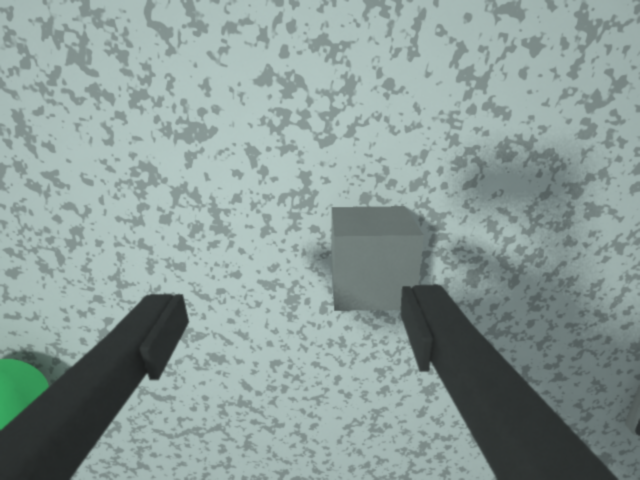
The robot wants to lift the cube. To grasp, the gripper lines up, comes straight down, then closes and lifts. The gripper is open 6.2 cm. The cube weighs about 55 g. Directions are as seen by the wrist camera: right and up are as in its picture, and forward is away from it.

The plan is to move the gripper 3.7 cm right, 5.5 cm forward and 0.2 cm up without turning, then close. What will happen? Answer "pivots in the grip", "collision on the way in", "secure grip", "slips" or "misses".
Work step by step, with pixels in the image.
Open fingertips: (316, 280) and (457, 275)
Their height above the table: 4.8 cm
Way in: clear.
Between the pads: nothing. They close 0.8 cm short of it.
Answer: misses
